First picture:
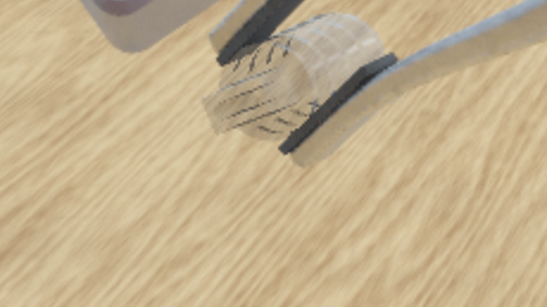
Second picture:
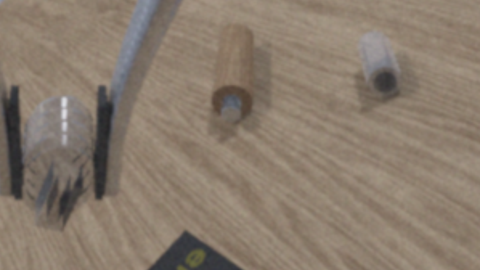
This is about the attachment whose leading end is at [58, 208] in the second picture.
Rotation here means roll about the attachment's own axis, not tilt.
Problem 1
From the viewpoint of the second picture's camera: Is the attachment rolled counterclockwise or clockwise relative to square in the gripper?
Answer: clockwise

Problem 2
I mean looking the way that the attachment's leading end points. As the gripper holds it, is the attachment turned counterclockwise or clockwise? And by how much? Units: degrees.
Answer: 18° counterclockwise

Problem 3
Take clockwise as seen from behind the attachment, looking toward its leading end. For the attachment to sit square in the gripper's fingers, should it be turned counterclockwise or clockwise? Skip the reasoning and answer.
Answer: clockwise

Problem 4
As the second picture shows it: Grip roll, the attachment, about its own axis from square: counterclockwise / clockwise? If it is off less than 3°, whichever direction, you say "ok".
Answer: clockwise
